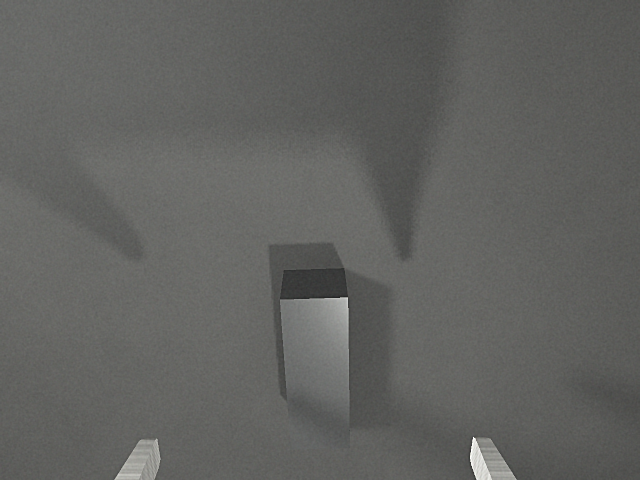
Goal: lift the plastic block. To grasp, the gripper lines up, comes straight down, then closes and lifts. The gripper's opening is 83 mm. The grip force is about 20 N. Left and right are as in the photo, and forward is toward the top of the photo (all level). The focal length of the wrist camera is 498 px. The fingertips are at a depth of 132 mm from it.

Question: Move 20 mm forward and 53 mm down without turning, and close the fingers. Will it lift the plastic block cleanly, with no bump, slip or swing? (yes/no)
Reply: yes
